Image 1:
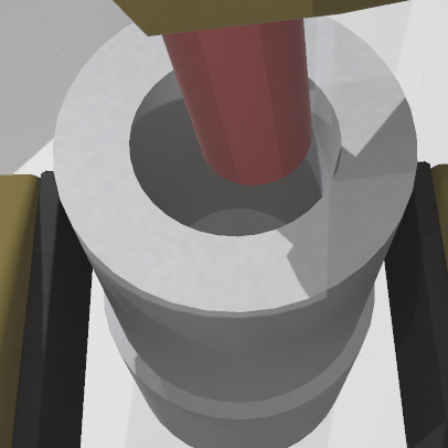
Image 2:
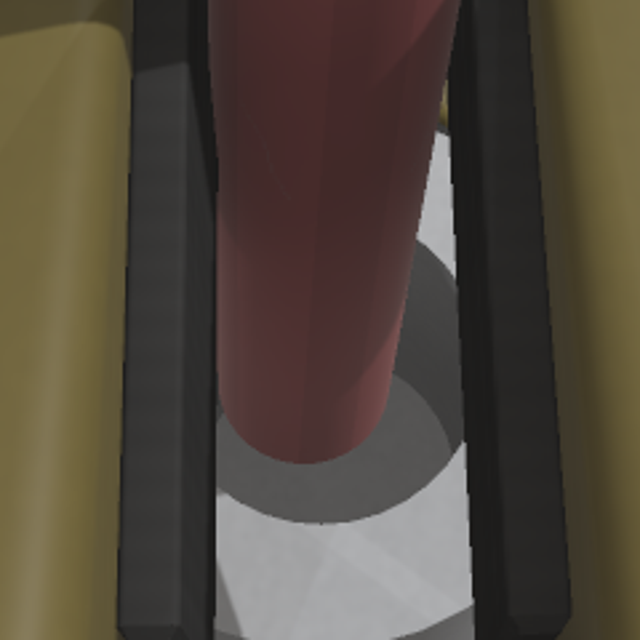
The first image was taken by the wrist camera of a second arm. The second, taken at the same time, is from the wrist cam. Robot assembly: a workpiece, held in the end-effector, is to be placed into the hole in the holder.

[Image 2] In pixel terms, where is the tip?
(303, 380)

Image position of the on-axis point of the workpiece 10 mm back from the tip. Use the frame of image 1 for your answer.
(239, 59)

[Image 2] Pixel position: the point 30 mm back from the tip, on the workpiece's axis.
(325, 104)

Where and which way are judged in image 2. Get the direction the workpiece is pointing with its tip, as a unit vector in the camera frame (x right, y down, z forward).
[-0.05, 0.53, 0.84]

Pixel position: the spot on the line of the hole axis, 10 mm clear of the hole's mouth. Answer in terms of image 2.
(319, 305)

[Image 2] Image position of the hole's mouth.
(322, 360)

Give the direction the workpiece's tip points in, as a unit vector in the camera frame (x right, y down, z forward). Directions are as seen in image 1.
[0.11, 0.36, 0.93]

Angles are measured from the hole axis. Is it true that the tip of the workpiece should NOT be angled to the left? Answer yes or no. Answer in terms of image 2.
yes

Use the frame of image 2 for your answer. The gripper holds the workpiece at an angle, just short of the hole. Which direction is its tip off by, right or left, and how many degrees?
Left, 3 degrees

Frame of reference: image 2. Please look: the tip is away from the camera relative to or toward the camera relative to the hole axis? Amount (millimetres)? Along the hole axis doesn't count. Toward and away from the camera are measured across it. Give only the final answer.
toward, 1 mm

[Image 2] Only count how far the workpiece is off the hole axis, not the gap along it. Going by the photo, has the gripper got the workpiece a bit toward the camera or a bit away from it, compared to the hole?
A bit toward the camera, 1 mm.

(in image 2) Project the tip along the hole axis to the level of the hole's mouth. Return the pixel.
(304, 385)

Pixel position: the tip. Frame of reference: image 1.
(255, 134)

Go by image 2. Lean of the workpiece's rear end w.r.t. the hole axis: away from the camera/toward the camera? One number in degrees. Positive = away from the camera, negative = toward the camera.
6

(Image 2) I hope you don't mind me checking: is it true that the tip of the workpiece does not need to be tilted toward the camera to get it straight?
Yes

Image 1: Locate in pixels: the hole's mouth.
(235, 139)

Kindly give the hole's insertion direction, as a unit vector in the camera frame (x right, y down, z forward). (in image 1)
[0.00, 0.38, 0.93]

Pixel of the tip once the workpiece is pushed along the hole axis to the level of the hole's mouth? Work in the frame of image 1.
(255, 140)

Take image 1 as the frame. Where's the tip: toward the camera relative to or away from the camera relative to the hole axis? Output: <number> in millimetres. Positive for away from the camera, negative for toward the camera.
0
